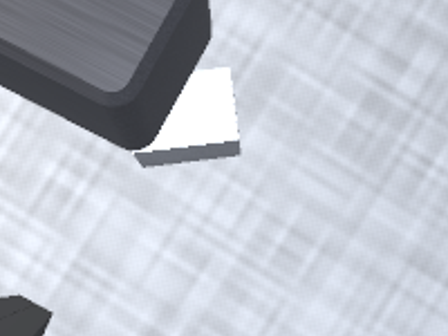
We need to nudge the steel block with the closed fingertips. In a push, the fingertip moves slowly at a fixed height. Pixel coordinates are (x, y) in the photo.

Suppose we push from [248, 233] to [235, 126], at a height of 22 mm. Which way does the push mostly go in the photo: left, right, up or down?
up

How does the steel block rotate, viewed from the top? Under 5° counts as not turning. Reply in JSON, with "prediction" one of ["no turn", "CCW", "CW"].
{"prediction": "CCW"}
